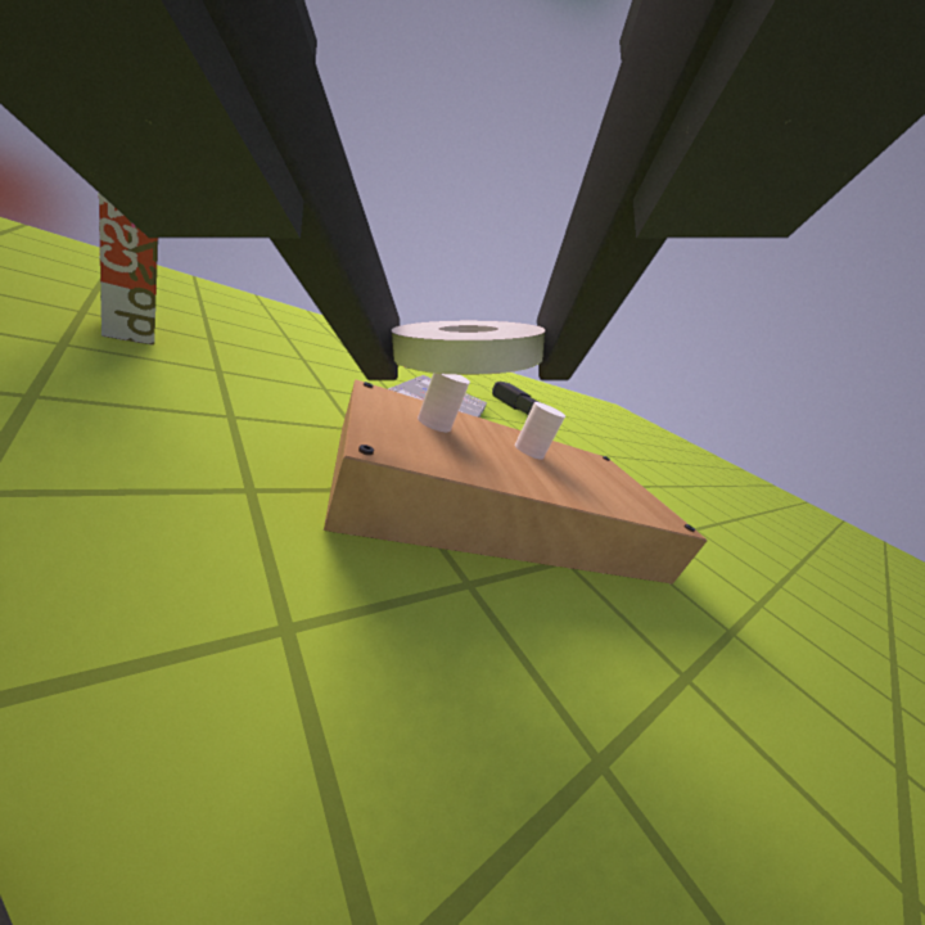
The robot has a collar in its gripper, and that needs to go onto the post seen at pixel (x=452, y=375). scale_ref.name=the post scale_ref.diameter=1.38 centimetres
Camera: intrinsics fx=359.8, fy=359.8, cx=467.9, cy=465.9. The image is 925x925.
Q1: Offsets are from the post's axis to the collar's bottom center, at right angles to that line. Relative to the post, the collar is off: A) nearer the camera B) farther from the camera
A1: A

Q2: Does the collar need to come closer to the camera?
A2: No.

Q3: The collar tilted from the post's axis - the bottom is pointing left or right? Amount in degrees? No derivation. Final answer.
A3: Right, 21°

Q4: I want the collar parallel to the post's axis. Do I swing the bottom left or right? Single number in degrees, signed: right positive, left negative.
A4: -21

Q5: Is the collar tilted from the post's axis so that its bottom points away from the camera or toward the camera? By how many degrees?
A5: Away, 4°

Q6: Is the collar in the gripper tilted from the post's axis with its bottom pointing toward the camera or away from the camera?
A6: Away
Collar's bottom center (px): [468, 358]
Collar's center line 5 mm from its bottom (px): [468, 339]
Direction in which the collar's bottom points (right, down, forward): [0.00, 0.89, 0.46]
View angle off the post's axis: 80°
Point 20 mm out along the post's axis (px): [472, 321]
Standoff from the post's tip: 11 mm
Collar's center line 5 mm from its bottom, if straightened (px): [474, 341]
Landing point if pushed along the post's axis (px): [454, 393]
